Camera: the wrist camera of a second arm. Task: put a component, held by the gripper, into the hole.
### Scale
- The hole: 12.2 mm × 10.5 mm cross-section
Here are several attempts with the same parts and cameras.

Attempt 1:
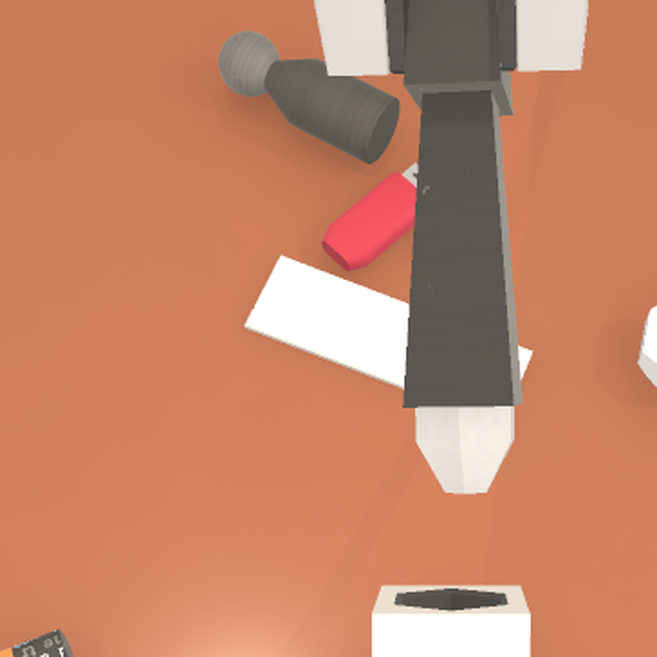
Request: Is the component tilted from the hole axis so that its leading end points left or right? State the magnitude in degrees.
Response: Right, 1 degree
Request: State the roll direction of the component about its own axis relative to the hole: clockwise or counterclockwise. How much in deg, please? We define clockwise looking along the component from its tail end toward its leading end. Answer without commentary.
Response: Clockwise, 7 degrees
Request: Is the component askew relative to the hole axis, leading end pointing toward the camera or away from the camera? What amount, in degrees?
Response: 0 degrees
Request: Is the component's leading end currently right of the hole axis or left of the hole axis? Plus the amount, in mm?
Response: Right, 1.6 mm
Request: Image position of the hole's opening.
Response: (451, 598)
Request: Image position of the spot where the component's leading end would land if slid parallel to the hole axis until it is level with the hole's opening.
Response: (466, 608)
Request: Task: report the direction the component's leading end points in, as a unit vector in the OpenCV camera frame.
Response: [0.01, 0.99, 0.14]
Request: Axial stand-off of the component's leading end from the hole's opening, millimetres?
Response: 11.7 mm

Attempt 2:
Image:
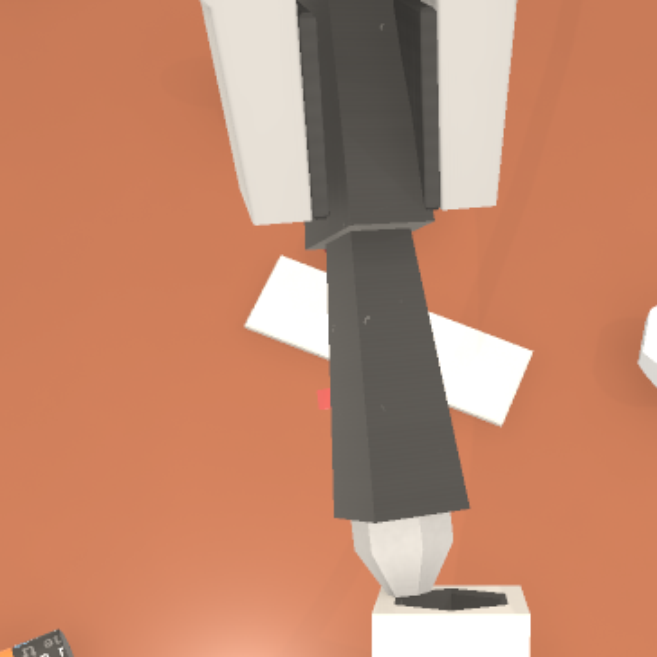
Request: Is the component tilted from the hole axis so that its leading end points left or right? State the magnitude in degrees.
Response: Right, 6 degrees
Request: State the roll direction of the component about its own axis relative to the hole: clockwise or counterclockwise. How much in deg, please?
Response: Counterclockwise, 24 degrees
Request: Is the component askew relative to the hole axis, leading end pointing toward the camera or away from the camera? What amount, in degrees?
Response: Toward, 1 degree
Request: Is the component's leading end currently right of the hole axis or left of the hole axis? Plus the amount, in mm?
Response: Left, 4.3 mm
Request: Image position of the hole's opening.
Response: (451, 598)
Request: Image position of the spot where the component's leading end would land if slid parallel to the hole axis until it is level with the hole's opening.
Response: (409, 596)
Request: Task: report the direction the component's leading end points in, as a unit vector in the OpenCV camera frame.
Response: [0.11, 0.99, 0.12]
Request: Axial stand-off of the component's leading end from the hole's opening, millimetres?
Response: 0.4 mm

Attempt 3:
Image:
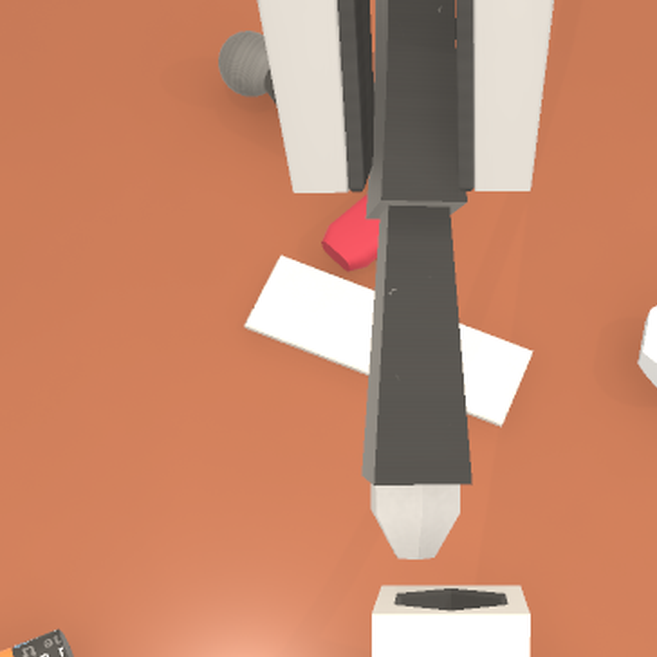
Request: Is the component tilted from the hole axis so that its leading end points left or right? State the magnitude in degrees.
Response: 0 degrees
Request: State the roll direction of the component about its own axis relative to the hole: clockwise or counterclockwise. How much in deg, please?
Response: Counterclockwise, 10 degrees
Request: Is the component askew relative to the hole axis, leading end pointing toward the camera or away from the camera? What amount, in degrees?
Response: 0 degrees
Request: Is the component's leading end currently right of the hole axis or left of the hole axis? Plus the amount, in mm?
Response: Left, 3.8 mm
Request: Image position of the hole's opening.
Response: (451, 598)
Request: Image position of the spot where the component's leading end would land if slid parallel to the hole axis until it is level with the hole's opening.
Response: (415, 587)
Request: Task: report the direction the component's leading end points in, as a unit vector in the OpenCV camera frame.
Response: [0.00, 0.99, 0.14]
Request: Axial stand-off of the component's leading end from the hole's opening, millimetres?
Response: 3.4 mm

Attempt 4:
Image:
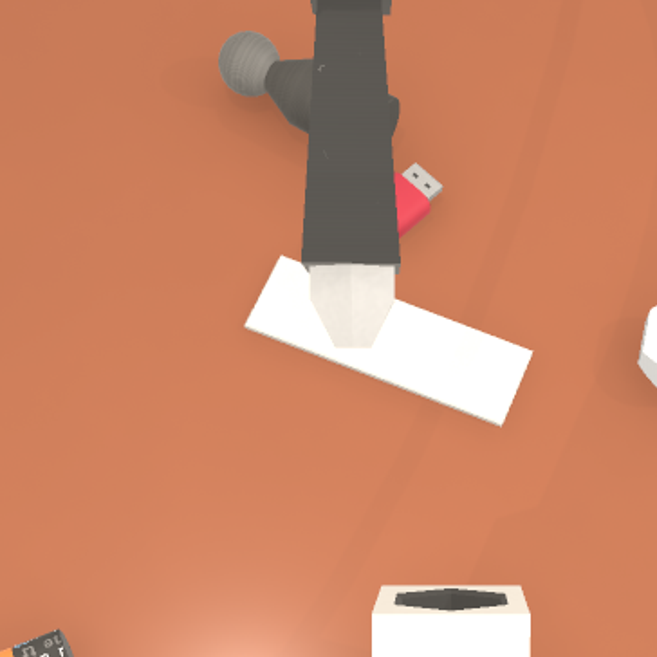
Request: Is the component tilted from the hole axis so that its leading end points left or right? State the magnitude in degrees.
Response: 0 degrees
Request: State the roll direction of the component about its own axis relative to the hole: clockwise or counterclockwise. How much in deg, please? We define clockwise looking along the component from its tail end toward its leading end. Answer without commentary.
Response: Counterclockwise, 3 degrees
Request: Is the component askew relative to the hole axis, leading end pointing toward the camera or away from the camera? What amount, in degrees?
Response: 0 degrees
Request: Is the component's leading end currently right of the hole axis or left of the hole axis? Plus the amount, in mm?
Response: Left, 10.3 mm
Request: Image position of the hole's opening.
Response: (451, 598)
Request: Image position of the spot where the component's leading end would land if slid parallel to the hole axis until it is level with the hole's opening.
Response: (355, 582)
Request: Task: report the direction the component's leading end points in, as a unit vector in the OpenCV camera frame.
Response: [0.00, 0.99, 0.14]
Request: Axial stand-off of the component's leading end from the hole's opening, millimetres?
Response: 26.1 mm

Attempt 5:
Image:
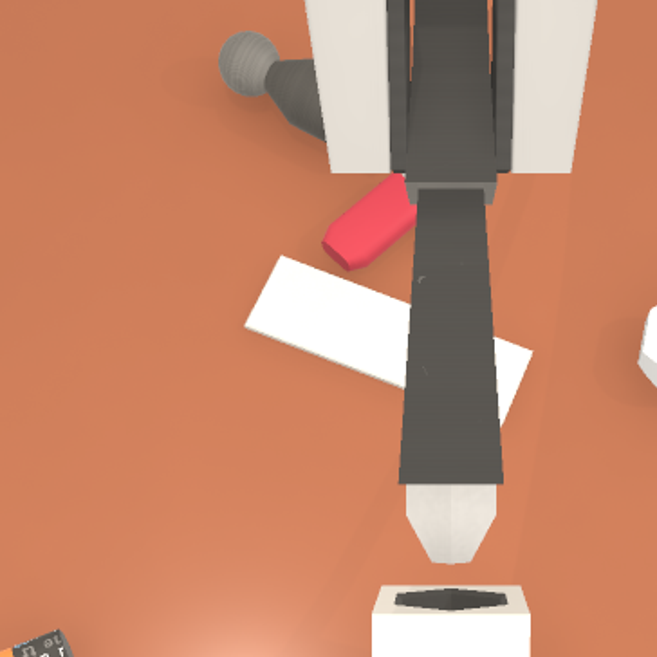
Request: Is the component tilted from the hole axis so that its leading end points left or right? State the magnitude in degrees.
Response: 0 degrees
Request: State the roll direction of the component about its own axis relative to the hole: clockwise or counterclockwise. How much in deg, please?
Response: 0 degrees
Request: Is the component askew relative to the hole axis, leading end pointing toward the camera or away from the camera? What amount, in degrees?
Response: 0 degrees
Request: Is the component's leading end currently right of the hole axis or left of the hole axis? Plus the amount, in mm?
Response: 0.0 mm
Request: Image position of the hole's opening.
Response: (451, 598)
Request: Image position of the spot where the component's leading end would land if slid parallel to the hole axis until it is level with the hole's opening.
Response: (451, 598)
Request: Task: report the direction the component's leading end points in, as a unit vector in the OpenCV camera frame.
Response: [0.00, 0.99, 0.14]
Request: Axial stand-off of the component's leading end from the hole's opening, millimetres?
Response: 4.0 mm
